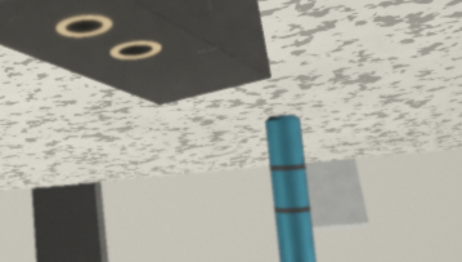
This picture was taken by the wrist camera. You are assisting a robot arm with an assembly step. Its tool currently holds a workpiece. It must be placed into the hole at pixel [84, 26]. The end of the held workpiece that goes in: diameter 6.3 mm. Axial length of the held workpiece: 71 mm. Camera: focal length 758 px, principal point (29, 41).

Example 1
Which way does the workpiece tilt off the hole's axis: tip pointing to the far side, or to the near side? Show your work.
If it were straight, the workpiece would be seen about 77° from end-on
It's seen about 89° from end-on
Its rear end leans 89 - 77 = 12° to the far side, so its tip points to the near side
So: near side
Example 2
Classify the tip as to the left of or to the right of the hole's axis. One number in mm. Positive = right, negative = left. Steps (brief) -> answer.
Tip at (281, 115), hole at (84, 26)
Gap along the axis ≈ 13.9 mm
Pushed straight in, it lands at (268, 44)
Its miss has a component of 179.8 px right
Scale that way ≈ 5.6 px/mm
Offset = 179.8 / 5.6 = 32.1 mm
So: +32.1
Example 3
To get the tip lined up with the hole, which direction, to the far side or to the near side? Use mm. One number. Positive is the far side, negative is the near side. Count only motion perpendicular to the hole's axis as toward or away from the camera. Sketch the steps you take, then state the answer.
Tip at (281, 115), hole at (84, 26)
Gap along the axis ≈ 13.9 mm
Pushed straight in, it lands at (268, 44)
Its miss has a component of 43.5 px to the far side
Scale that way ≈ 1.86 px/mm
Offset = 43.5 / 1.86 = 23.4 mm
So: -23.4
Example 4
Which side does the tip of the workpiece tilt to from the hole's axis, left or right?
right
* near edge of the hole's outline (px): (80, 19)
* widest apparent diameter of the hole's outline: 38 px
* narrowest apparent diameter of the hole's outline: 14 px
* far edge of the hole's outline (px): (87, 32)
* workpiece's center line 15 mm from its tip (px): (290, 197)
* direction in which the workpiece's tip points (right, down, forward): [-0.06, -0.99, 0.14]
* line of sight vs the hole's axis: 69°
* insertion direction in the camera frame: [-0.06, -0.93, 0.35]
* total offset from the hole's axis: 39.7 mm
